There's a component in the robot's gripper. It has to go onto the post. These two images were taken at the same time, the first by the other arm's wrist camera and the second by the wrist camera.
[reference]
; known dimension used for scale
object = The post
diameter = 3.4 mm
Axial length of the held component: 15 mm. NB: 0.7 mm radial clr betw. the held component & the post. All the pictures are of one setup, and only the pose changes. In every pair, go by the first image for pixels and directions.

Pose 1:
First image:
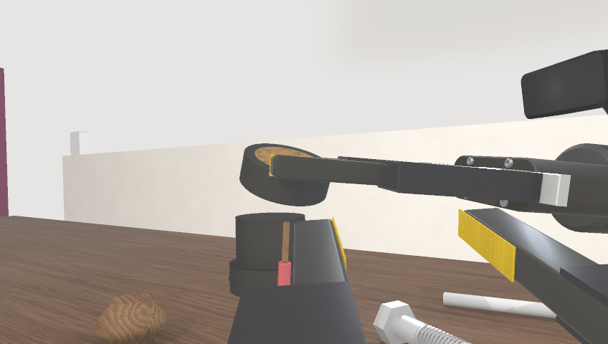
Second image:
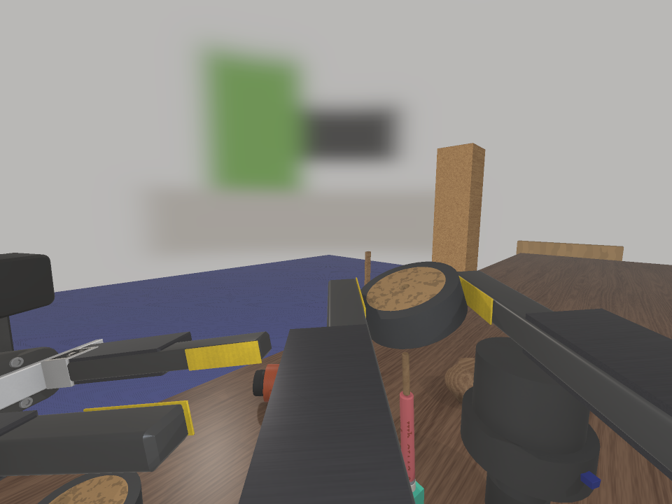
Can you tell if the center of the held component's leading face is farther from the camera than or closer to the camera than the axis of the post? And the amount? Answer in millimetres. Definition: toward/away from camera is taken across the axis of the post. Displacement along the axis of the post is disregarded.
farther, 4.5 mm

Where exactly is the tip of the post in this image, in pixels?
(286, 221)

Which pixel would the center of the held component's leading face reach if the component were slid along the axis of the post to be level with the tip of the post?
(281, 220)

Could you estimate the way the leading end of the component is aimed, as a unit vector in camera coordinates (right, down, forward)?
[-0.22, 0.91, 0.36]

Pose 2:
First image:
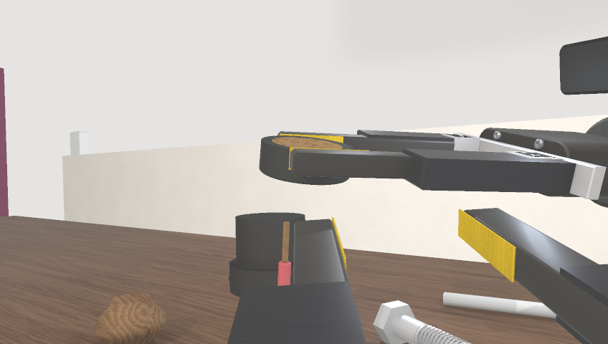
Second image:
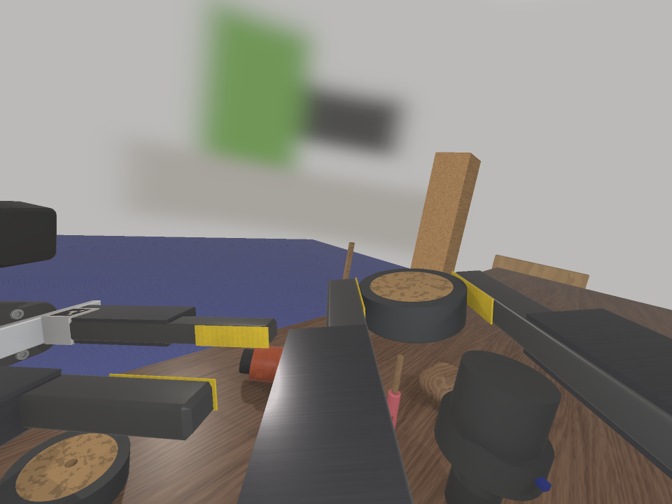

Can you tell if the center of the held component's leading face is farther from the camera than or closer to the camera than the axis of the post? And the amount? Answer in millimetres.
farther, 0.1 mm

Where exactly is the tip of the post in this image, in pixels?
(286, 221)

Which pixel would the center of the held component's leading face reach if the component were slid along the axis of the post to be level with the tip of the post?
(302, 222)

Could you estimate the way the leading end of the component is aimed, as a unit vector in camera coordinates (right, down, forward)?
[-0.10, 0.96, 0.25]

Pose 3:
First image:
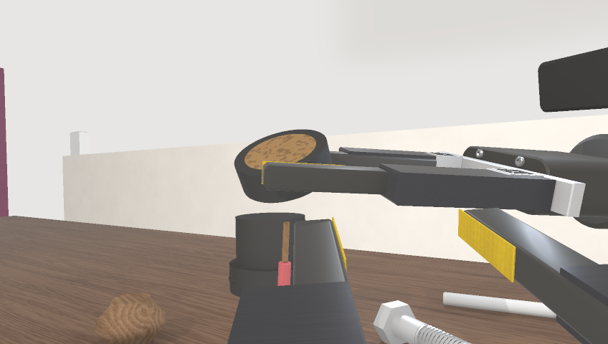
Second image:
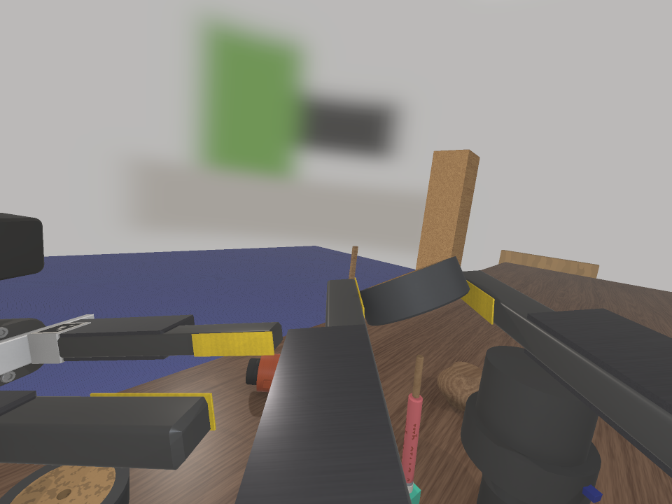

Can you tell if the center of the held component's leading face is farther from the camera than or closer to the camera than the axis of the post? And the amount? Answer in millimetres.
closer, 3.5 mm

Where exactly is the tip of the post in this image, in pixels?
(286, 221)

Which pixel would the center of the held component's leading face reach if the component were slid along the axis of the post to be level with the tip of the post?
(286, 223)

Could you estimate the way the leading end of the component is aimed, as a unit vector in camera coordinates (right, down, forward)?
[0.23, 0.84, 0.49]
